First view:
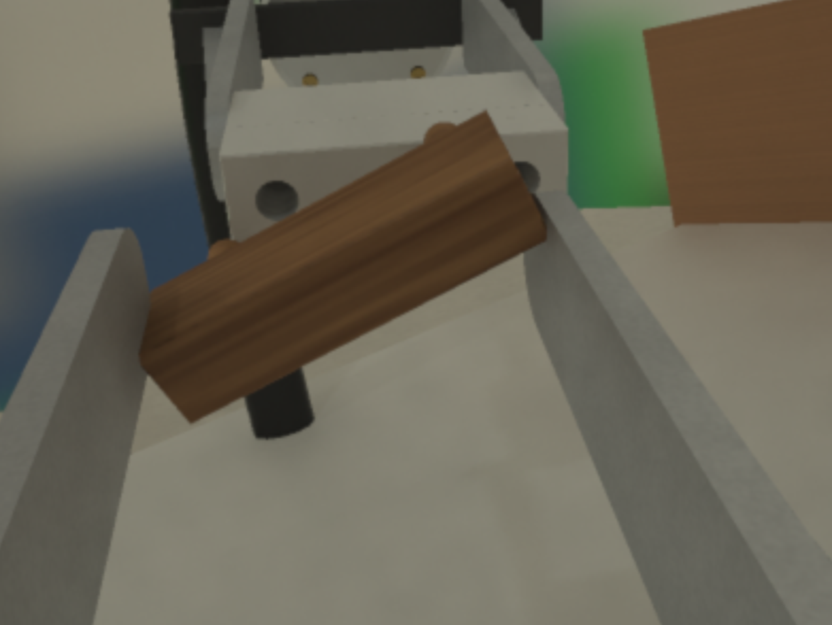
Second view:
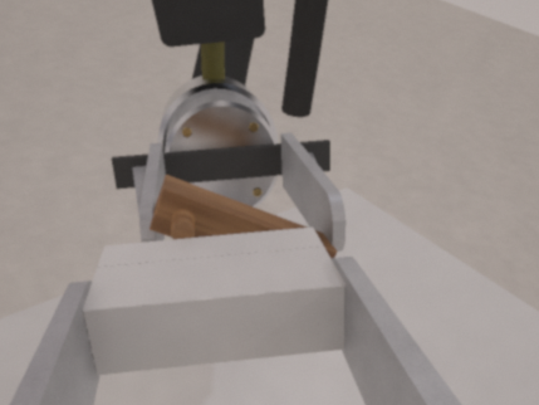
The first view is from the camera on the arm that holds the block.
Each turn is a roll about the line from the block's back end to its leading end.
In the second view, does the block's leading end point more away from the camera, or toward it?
Toward
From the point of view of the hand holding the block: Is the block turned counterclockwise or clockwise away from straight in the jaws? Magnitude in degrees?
Counterclockwise, 25.4°
